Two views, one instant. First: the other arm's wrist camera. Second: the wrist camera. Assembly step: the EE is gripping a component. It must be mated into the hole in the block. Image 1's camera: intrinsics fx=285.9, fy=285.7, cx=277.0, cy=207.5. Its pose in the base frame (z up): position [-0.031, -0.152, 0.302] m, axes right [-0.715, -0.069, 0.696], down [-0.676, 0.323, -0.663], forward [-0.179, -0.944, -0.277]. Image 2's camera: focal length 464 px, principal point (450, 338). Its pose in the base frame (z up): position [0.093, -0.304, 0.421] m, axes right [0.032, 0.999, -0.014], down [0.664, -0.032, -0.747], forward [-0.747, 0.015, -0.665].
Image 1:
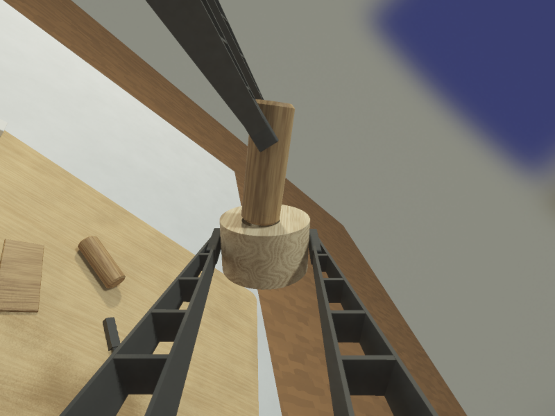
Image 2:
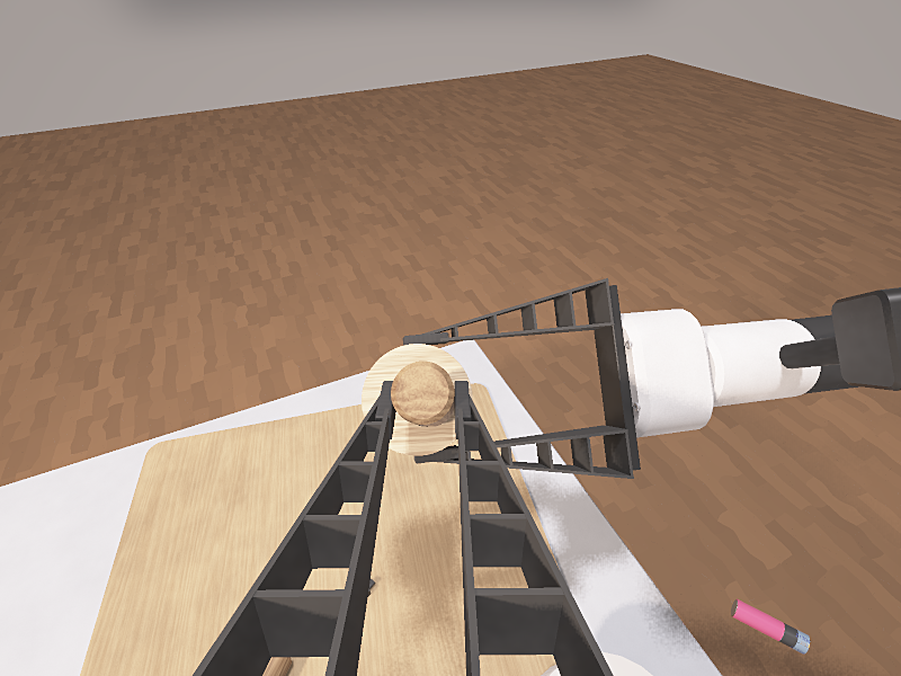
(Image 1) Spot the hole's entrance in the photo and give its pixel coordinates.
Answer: (260, 219)
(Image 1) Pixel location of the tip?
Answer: (260, 219)
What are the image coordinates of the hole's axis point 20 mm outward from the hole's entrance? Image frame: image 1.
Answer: (260, 188)
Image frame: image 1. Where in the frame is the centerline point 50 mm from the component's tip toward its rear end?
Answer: (270, 134)
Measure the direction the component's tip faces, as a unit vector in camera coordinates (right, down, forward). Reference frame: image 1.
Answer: [-0.13, 0.94, 0.31]
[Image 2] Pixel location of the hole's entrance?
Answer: (426, 403)
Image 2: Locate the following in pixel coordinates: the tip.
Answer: (431, 403)
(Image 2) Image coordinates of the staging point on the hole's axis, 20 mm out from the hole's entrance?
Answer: (424, 405)
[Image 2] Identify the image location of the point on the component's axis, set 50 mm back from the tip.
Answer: (425, 395)
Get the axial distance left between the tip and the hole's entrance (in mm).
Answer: 1 mm
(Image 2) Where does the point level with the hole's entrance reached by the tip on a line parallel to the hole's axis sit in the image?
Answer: (431, 403)
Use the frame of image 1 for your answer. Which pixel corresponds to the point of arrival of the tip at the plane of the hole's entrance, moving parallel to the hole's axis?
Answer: (260, 221)
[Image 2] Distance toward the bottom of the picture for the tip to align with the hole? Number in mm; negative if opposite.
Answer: 0
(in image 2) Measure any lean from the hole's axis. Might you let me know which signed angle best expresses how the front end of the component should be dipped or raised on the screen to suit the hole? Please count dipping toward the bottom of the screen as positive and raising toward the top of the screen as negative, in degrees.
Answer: -7°
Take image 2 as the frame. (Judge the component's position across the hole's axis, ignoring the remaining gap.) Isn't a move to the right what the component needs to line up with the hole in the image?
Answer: No
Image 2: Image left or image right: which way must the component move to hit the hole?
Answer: Image left
